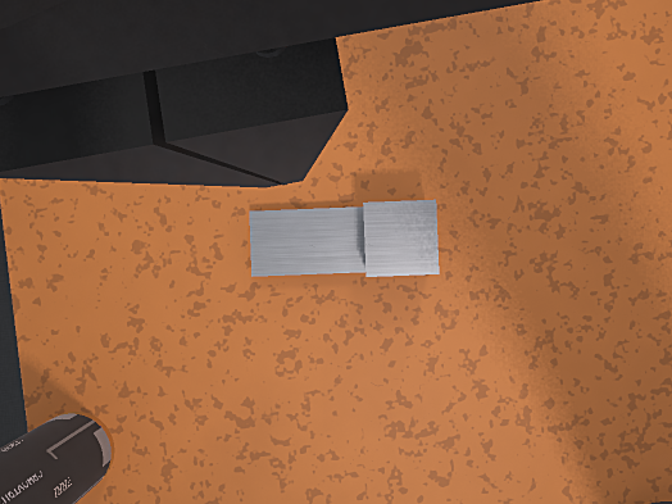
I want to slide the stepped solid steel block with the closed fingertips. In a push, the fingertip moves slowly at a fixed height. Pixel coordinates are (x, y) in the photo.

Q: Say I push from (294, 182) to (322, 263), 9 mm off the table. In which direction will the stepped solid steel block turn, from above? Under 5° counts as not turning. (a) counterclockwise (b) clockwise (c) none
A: a
